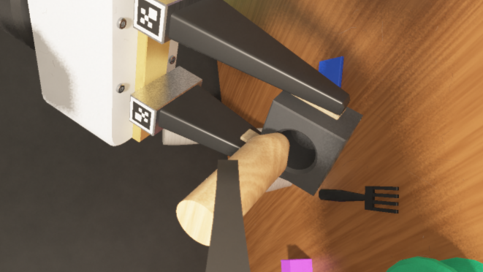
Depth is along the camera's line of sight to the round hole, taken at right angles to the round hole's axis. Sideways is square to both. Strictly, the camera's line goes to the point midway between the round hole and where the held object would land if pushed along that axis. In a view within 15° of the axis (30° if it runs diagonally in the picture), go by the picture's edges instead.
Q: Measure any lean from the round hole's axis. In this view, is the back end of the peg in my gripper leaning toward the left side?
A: Yes
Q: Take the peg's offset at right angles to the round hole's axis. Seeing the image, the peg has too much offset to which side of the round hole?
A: The left
